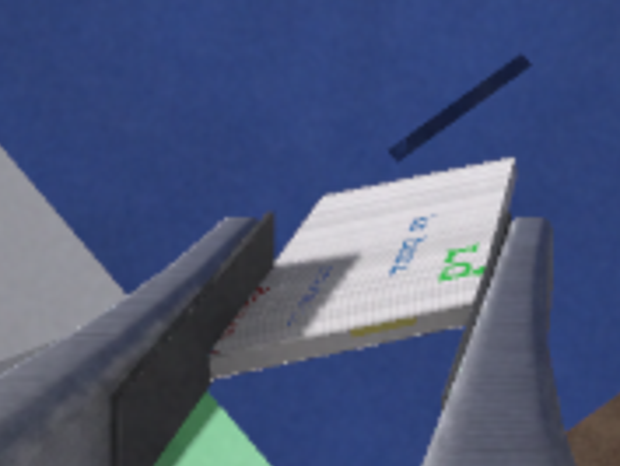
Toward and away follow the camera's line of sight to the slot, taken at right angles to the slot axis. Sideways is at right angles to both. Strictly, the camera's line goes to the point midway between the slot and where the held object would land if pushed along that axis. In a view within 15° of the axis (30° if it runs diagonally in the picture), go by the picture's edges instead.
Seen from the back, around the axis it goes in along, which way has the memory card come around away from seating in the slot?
Clockwise

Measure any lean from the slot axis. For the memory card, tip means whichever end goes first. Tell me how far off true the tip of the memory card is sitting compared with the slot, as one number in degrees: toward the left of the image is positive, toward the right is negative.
-3°

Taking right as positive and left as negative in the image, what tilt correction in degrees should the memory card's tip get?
-3°

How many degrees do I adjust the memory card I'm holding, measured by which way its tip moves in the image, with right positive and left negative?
-3°

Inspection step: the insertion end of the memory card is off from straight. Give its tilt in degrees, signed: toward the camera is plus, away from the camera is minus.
-6°

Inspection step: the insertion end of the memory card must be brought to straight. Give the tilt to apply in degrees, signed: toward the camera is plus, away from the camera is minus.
6°

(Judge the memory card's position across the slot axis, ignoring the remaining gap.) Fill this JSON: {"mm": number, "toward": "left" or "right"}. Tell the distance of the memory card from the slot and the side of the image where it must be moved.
{"mm": 1.3, "toward": "right"}

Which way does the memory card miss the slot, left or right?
left

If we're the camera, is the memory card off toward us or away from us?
away from us

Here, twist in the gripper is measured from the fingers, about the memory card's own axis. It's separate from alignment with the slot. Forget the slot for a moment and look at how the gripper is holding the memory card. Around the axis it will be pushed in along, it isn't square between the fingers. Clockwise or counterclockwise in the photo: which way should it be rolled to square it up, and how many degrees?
clockwise, 10 degrees

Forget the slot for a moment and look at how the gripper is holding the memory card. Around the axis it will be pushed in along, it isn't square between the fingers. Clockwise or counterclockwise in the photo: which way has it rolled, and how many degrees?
counterclockwise, 10 degrees

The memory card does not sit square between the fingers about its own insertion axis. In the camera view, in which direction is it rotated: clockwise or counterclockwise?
Counterclockwise
